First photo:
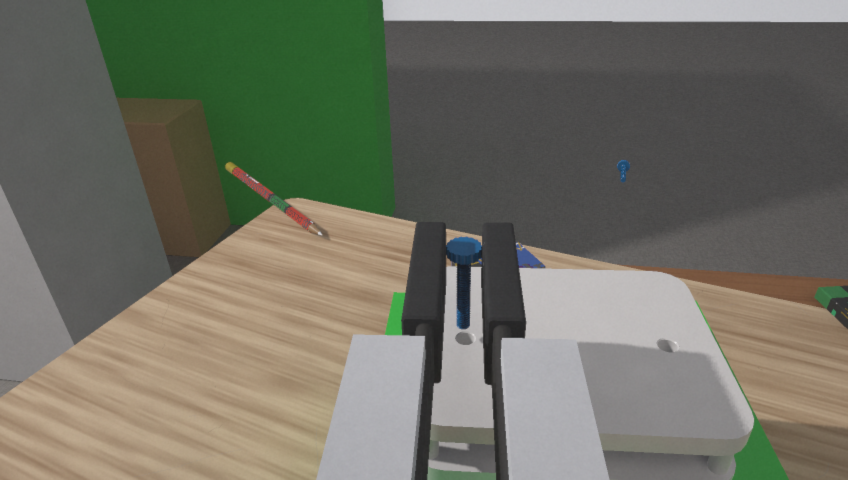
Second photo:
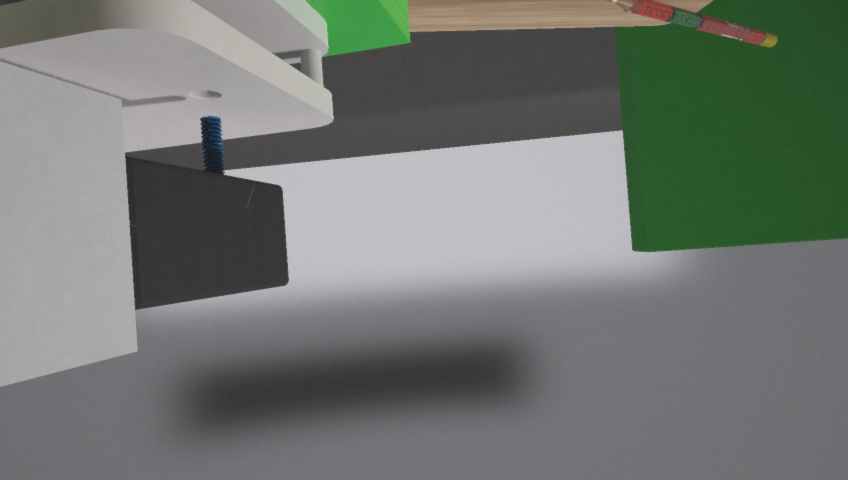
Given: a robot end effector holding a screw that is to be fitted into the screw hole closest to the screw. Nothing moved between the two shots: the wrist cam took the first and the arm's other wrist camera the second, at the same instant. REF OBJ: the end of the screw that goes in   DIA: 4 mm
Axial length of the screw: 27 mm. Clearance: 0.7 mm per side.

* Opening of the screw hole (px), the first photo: [465, 338]
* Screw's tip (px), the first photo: [463, 325]
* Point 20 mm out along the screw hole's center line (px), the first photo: [466, 283]
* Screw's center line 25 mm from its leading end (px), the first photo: [464, 253]
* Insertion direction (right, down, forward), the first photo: [0.03, 0.85, 0.53]
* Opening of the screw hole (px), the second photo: [205, 94]
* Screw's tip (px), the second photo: [210, 118]
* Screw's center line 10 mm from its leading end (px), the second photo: [214, 169]
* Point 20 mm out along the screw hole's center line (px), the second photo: [212, 197]
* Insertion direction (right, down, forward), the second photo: [-0.07, -1.00, 0.02]
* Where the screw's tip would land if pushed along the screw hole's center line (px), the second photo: [209, 94]
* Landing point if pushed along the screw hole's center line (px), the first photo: [463, 337]

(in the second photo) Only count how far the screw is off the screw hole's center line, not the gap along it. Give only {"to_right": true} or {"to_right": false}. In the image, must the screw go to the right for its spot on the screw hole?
{"to_right": false}

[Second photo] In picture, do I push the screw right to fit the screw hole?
No

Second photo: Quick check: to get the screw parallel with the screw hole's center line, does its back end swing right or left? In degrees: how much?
0 deg
